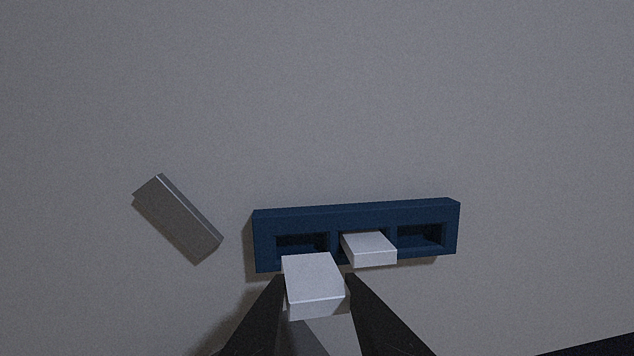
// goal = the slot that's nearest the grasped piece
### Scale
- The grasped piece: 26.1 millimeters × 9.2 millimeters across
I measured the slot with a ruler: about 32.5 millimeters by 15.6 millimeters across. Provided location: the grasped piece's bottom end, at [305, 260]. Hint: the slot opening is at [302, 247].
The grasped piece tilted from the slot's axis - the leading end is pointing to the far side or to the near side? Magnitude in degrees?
4° to the near side
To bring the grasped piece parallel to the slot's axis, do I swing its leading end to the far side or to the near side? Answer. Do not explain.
far side
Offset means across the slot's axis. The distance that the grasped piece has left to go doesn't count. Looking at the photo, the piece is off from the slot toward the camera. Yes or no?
Yes
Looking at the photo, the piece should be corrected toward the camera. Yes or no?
No
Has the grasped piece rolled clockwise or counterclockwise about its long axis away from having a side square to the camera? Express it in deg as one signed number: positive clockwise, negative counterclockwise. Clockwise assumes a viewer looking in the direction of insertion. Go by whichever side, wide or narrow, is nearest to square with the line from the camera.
17
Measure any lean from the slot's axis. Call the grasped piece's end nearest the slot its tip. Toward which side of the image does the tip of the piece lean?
Left
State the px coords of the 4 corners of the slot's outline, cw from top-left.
[275, 238], [327, 234], [327, 256], [276, 261]
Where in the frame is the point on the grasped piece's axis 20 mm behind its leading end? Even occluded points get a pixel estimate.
[312, 283]
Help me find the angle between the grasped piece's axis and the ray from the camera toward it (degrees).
33
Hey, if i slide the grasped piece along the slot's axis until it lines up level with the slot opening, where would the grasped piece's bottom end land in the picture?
[301, 241]
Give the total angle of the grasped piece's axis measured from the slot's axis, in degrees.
5
